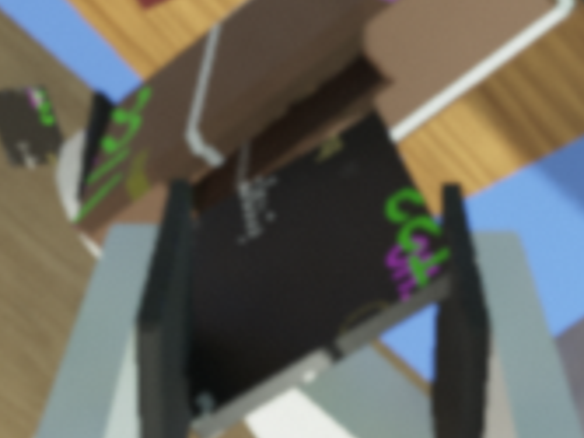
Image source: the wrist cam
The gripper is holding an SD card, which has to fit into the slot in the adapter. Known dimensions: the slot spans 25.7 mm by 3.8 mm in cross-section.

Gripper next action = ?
Tilt the SD card's rear end 9° left and 4° away from the camera, pivoting on its leading end. Turn it 10° counterclockwise, as seen from its rear end. Shift the SD card 2.2 mm towards the camera. Then push it straight in.
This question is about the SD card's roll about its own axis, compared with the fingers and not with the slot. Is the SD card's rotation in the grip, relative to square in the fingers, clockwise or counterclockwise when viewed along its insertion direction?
Counterclockwise
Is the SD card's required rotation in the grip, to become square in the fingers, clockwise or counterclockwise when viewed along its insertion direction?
Clockwise
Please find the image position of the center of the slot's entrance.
(280, 140)
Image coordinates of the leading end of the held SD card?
(281, 175)
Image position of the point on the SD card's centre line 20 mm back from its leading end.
(308, 275)
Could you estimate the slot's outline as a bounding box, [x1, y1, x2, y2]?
[176, 55, 386, 221]
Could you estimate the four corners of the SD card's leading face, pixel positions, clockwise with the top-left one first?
(174, 228), (376, 107), (386, 123), (185, 243)
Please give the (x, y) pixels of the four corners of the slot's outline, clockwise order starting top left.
(176, 197), (363, 55), (386, 81), (200, 221)
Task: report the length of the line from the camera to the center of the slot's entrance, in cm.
13.0 cm
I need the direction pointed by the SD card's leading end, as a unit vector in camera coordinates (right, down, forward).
[-0.17, -0.24, 0.96]
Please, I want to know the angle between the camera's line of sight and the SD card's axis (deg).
26
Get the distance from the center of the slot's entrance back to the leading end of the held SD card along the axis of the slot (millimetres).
3.4
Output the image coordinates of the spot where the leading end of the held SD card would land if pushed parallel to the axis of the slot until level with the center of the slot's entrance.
(282, 159)
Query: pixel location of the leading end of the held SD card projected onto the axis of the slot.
(279, 156)
